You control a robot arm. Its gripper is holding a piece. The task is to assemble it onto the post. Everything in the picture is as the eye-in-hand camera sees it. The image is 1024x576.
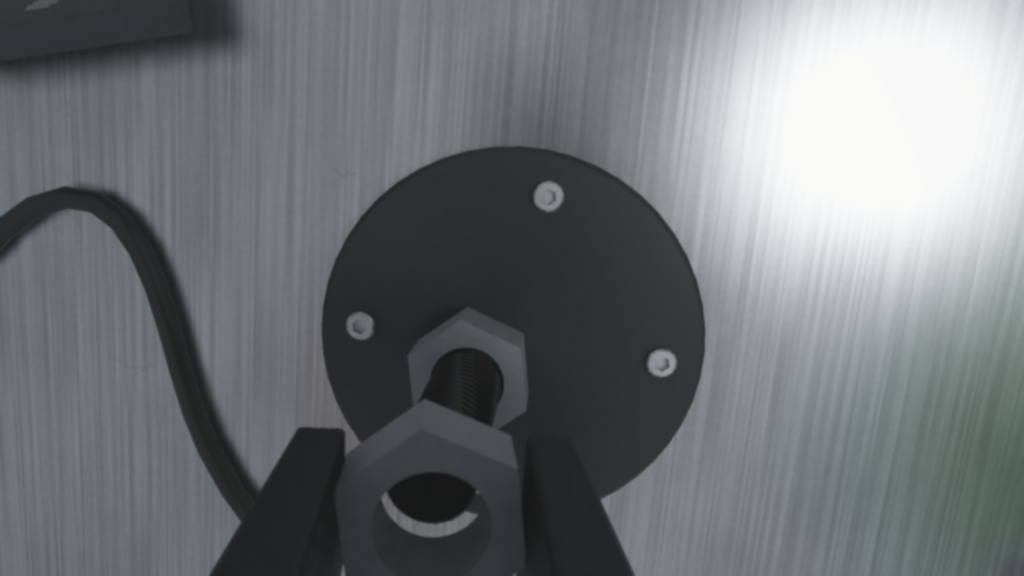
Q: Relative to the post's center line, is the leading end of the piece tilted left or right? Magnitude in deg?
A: left, 7°
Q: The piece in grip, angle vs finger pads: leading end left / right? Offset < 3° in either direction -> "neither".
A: neither
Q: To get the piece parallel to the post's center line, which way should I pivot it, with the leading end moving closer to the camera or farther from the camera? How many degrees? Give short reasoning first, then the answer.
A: If it were straight, the piece would be seen about 28° from end-on
It's seen about 24° from end-on
Its back end leans 28 - 24 = 4° closer to the camera, so its leading end points farther from the camera
Answer: closer, 4°
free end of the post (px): (430, 481)
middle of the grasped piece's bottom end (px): (434, 487)
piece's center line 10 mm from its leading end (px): (432, 527)
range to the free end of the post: 9.5 cm
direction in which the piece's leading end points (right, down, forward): [-0.08, -0.17, 0.98]
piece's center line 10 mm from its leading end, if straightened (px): (418, 530)
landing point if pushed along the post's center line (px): (436, 481)
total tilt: 8°
